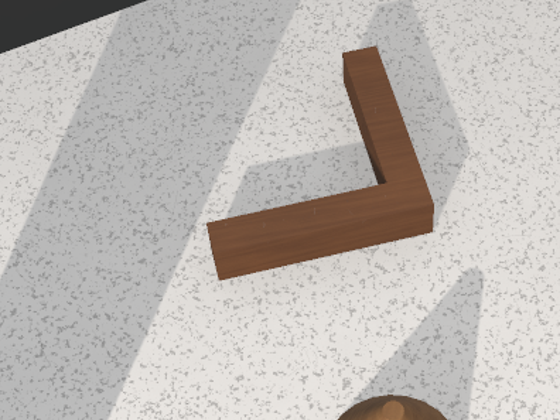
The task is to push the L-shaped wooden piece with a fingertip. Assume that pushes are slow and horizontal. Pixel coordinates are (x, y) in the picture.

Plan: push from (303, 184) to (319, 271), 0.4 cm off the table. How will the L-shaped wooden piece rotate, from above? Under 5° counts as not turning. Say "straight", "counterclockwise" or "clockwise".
counterclockwise
